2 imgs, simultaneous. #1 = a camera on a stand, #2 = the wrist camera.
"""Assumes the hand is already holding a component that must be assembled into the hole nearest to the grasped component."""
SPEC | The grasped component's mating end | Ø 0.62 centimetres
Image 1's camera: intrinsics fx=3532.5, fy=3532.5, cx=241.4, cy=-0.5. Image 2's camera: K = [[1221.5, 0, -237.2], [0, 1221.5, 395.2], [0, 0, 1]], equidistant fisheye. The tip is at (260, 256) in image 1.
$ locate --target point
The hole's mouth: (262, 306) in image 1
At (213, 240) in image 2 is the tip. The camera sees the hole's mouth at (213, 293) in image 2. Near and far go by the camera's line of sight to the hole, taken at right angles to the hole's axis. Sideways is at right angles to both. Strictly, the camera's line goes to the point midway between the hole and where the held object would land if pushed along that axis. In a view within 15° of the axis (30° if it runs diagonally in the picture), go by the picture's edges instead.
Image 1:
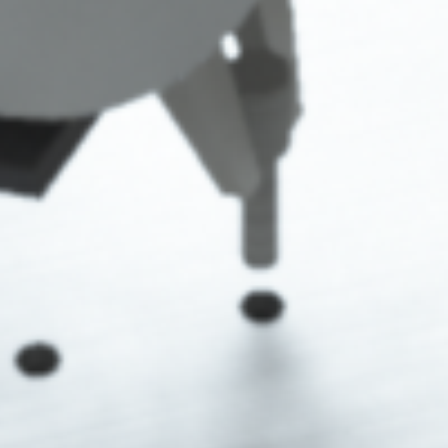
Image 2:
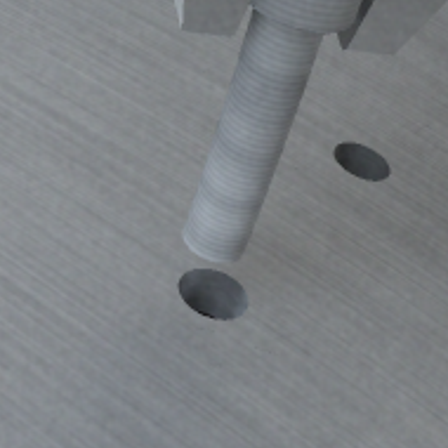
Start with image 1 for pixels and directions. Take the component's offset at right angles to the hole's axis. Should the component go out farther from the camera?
No
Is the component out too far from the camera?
Yes
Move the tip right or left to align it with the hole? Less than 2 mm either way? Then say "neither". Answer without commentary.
neither
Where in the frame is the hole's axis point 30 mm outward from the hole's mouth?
(261, 178)
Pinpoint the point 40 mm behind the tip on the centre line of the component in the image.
(257, 79)
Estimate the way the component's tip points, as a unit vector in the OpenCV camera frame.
[0.02, 0.70, 0.71]
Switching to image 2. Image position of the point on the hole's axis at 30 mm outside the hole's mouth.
(302, 39)
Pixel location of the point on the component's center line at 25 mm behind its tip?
(290, 14)
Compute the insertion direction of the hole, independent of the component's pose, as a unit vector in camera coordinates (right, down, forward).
[-0.02, 0.66, 0.75]
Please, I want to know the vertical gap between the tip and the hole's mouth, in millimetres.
8 mm
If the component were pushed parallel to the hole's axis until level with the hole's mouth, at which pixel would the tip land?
(191, 303)
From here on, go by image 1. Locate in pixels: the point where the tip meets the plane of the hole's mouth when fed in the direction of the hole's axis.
(260, 290)
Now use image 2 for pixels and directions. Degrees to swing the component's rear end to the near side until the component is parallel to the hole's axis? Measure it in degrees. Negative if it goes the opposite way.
0
